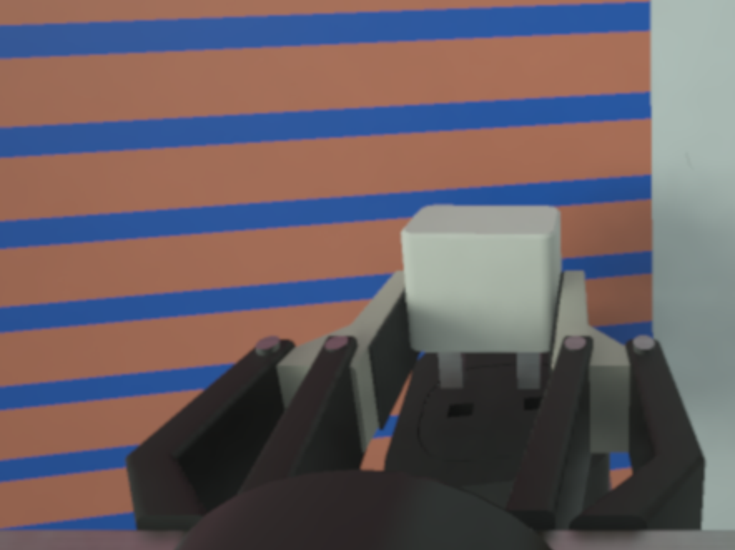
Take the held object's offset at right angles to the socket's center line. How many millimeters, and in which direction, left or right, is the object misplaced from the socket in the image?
1.5 mm, left

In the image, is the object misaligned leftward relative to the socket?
Yes

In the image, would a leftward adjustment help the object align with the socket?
No

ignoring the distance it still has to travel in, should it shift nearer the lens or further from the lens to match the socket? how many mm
further from the lens, 1.1 mm

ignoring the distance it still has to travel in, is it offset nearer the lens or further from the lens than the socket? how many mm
nearer the lens, 1.1 mm

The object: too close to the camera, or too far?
Too close

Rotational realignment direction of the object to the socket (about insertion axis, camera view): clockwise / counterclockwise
counterclockwise

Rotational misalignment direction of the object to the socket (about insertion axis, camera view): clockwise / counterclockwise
clockwise

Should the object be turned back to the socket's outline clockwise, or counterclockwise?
counterclockwise

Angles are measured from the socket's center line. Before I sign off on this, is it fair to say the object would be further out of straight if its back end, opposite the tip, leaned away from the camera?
Yes

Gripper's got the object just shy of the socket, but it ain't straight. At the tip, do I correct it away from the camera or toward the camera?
Away
